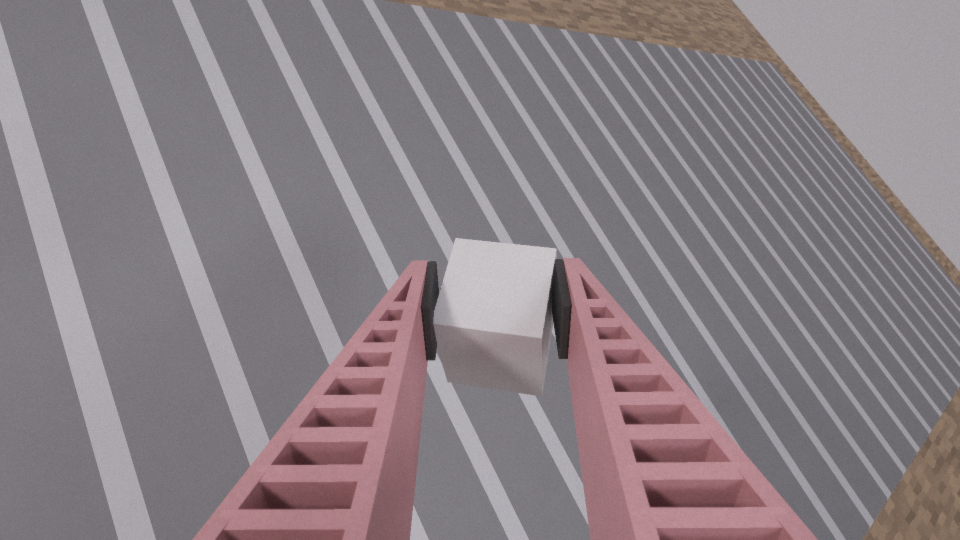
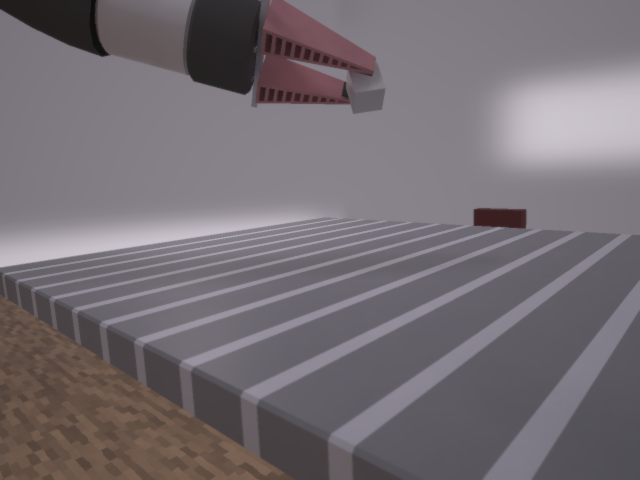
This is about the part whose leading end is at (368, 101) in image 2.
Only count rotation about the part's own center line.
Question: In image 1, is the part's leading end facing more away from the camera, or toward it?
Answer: Away
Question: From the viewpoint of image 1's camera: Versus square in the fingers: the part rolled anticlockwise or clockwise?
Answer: Clockwise
